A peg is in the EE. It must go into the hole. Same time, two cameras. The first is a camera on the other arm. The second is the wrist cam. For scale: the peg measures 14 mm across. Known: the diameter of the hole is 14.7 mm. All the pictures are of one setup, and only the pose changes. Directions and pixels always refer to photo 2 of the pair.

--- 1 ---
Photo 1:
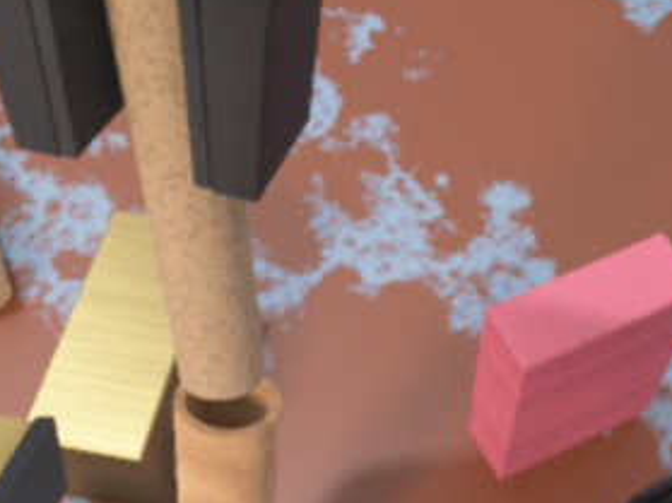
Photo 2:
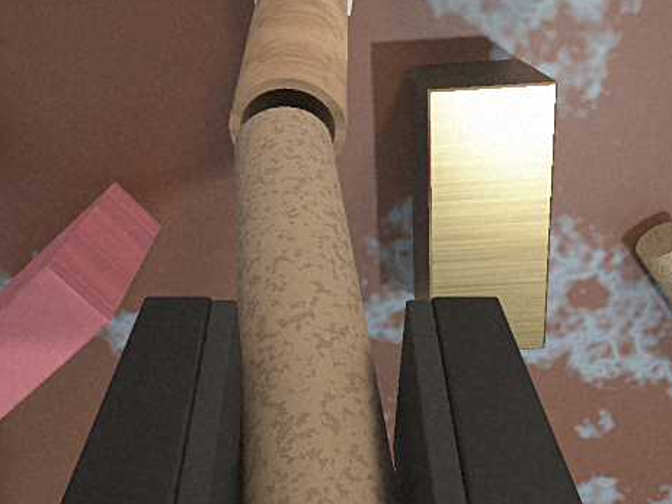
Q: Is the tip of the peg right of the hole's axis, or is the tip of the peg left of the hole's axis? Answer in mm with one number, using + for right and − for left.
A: -0.3
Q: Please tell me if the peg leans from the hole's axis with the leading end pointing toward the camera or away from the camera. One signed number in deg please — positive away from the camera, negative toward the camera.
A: +1
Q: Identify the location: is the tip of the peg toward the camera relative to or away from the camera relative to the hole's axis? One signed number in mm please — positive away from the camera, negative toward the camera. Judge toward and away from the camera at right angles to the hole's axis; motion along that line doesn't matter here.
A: -2.2
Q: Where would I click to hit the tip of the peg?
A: (283, 148)
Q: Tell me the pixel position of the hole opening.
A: (287, 129)
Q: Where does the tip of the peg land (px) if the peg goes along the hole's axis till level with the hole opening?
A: (287, 117)
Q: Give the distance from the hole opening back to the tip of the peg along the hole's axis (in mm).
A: 7.9 mm

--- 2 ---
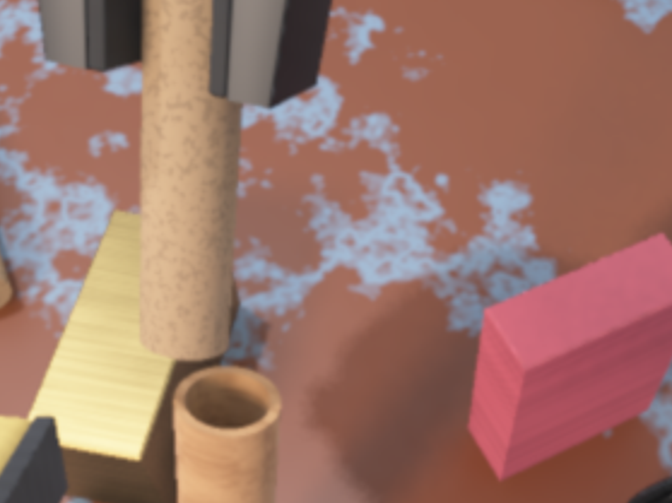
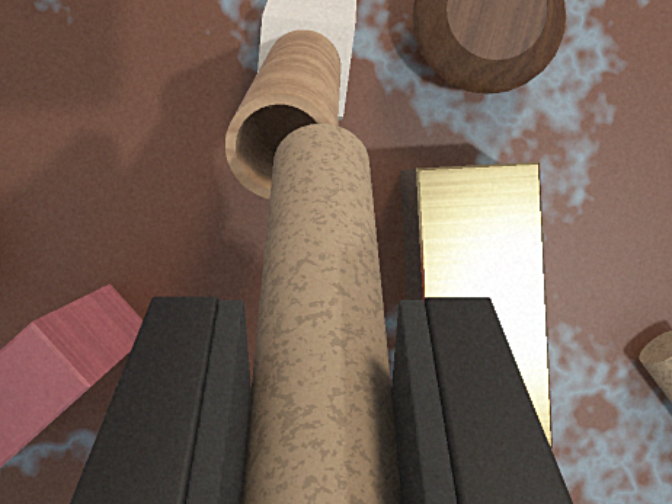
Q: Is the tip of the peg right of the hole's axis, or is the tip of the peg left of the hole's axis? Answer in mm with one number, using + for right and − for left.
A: +6.6
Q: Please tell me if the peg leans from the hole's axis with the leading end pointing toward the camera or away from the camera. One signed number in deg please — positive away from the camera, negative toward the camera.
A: -13
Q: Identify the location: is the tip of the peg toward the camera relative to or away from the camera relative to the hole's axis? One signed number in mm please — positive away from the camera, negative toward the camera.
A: -2.6
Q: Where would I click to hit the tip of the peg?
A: (321, 165)
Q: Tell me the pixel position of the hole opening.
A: (280, 148)
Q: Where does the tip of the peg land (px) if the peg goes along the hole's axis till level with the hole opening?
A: (324, 141)
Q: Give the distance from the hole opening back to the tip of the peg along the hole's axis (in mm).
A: 11.5 mm

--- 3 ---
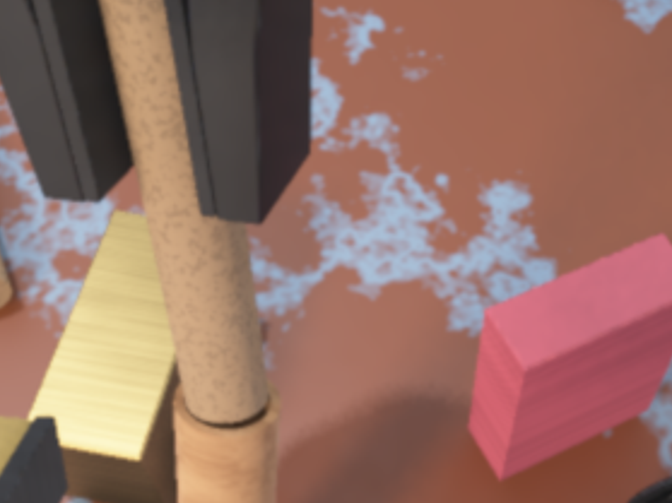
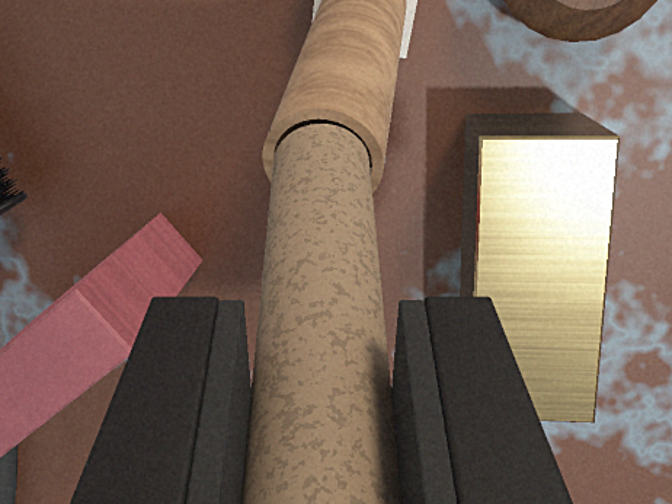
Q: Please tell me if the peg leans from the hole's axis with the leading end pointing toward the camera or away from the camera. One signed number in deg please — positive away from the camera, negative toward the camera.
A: +2
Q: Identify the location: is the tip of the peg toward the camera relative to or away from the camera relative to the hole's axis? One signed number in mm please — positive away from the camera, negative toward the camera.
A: -0.3
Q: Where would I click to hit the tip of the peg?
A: (321, 165)
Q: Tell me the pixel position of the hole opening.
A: (322, 162)
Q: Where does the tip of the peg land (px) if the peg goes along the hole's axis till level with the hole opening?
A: (322, 161)
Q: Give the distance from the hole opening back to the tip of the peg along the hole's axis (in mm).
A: 1.2 mm

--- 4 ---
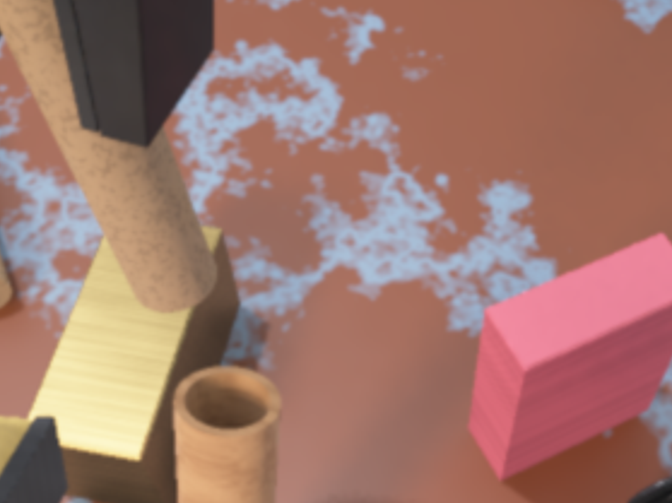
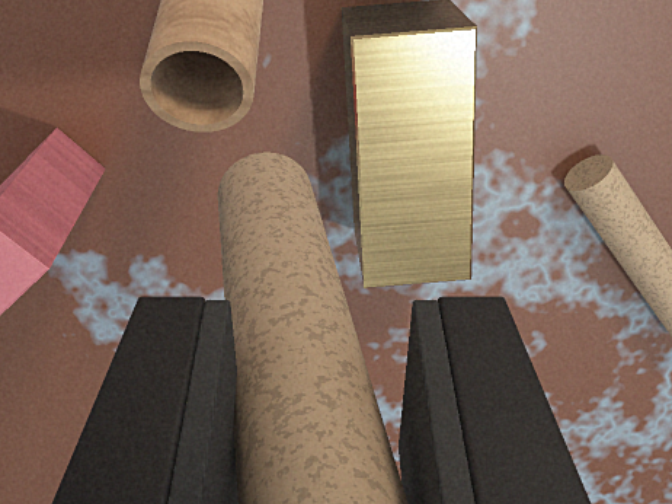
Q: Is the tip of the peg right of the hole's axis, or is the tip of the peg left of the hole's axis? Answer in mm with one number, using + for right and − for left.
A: +12.3
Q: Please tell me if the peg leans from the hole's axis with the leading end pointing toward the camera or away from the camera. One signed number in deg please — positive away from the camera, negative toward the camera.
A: +18
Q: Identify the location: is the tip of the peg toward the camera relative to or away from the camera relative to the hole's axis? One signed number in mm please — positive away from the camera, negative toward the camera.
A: +3.7
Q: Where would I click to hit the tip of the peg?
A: (265, 195)
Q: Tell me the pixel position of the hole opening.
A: (197, 89)
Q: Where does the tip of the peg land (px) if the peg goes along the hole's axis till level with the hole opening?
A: (270, 117)
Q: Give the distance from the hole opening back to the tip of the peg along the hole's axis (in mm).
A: 17.7 mm

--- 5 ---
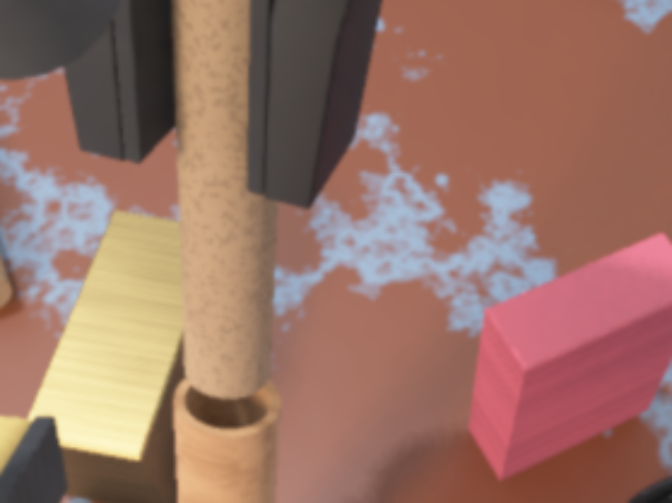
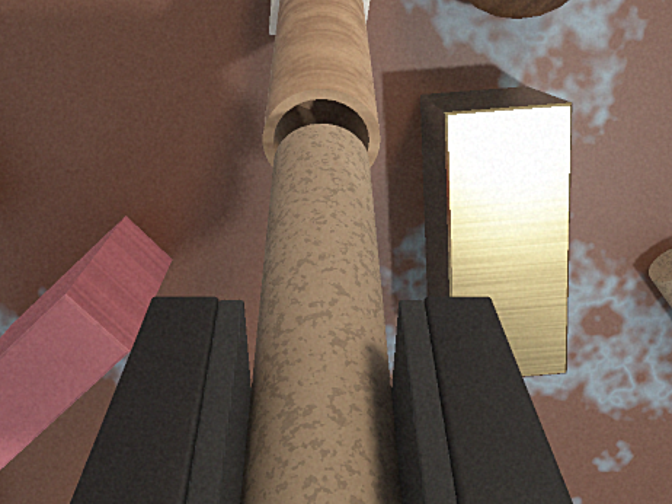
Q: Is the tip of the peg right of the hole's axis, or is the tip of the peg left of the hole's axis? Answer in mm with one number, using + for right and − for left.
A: 0.0
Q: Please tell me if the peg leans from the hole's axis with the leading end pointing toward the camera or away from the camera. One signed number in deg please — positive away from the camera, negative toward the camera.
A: 0
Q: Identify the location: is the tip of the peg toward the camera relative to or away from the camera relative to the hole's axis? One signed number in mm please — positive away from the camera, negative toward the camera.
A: 0.0
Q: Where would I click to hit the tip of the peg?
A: (321, 165)
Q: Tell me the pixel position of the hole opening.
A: (321, 141)
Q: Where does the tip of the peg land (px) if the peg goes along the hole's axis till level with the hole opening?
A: (321, 141)
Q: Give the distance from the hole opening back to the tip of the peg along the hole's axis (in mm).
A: 6.7 mm

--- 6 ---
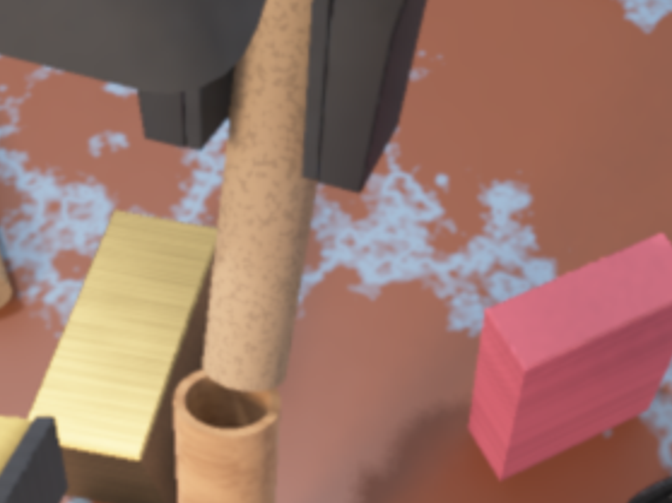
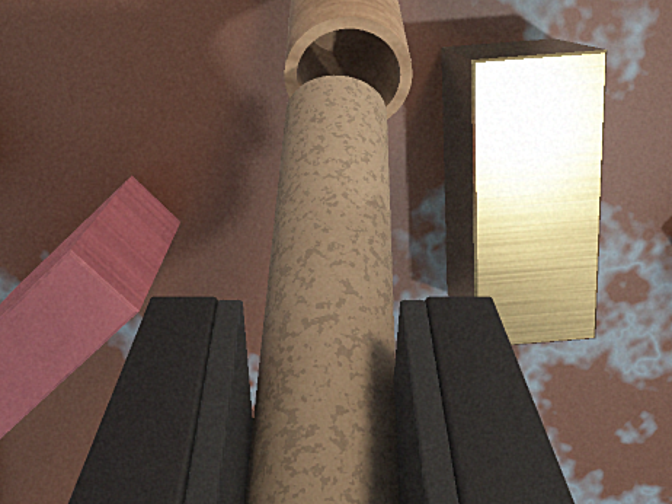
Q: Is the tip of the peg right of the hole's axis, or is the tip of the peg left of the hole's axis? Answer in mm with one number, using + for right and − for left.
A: -1.9
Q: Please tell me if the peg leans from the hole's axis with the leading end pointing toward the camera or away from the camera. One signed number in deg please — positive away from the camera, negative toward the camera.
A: -11
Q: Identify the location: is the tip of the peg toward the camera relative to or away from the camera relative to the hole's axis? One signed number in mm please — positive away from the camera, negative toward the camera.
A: +3.3
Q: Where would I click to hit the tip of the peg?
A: (336, 115)
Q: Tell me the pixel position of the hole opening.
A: (348, 77)
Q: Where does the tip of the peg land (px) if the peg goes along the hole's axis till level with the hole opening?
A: (335, 98)
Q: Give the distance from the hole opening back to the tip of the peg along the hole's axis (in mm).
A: 4.9 mm
